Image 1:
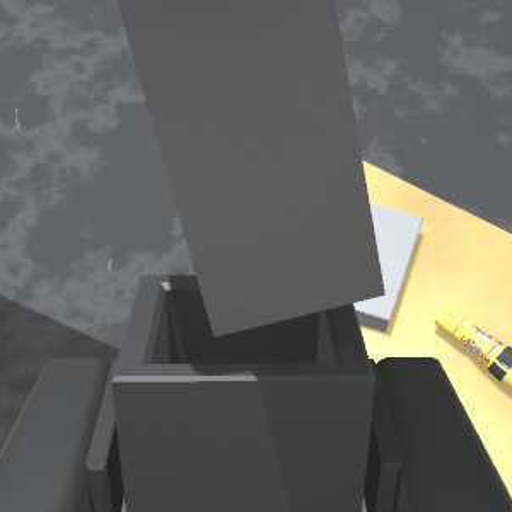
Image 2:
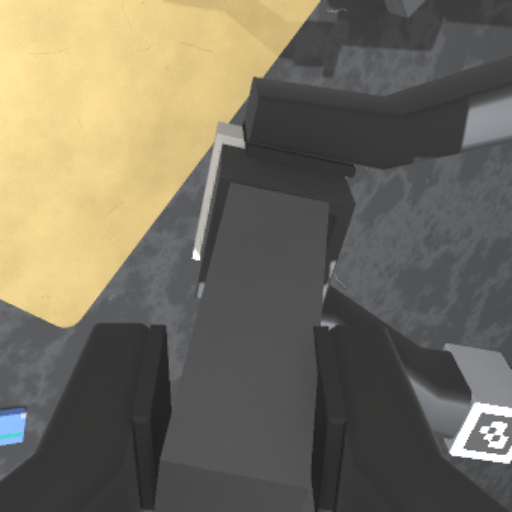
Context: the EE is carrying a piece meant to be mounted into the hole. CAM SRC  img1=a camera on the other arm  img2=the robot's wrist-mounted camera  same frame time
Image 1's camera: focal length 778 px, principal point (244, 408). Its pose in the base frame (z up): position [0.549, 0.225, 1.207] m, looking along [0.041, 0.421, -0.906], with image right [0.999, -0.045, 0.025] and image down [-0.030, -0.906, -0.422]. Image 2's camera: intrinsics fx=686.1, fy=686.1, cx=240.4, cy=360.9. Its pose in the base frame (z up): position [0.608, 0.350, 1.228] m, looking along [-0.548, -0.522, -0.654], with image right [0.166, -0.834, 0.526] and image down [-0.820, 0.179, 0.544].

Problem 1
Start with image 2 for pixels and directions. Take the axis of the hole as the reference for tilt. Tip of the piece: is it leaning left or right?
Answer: Right.
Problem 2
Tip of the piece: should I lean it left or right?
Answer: Left.
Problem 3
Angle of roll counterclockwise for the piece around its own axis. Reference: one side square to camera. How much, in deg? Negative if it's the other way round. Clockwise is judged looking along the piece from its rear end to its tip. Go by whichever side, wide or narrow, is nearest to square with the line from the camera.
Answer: -3
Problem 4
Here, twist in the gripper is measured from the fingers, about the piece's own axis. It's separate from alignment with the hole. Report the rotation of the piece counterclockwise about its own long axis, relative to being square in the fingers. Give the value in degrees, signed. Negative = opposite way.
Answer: -8
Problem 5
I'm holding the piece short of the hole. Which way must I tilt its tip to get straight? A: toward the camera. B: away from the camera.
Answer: B
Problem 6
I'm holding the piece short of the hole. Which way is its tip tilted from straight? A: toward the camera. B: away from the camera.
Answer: A
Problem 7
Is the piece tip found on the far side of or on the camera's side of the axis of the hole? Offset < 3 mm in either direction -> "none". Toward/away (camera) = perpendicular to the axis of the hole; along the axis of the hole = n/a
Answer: camera's side
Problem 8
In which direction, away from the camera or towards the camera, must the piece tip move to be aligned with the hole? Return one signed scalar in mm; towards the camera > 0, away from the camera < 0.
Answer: -5.6
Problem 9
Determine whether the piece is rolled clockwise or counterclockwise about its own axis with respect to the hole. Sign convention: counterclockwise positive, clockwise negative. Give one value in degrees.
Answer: 3
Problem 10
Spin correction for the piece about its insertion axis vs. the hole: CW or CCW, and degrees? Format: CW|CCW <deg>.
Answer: CW 3
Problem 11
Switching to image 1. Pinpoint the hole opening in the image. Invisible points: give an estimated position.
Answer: (243, 319)
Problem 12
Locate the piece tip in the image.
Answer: (290, 287)
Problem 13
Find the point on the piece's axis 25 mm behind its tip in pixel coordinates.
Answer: (236, 50)
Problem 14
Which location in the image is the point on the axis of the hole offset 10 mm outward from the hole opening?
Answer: (242, 233)
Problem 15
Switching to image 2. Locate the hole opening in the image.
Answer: (272, 253)
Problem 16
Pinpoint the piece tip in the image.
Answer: (270, 233)
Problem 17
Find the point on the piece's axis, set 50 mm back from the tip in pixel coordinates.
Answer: (235, 447)
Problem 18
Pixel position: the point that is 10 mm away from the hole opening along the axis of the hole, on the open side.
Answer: (274, 276)
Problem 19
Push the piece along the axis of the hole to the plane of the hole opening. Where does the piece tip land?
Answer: (270, 226)
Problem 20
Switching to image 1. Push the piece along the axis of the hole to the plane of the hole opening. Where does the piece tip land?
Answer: (290, 312)
